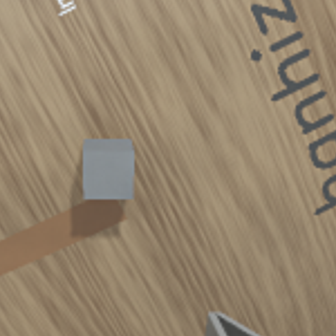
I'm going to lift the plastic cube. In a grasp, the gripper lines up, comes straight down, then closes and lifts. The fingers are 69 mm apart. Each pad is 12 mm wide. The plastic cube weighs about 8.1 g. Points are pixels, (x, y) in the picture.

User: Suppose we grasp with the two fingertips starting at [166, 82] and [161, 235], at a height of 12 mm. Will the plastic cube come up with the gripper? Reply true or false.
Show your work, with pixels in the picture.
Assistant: Way in: clear.
Between the pads: nothing. They close 8 mm to the side of it.
Answer: false
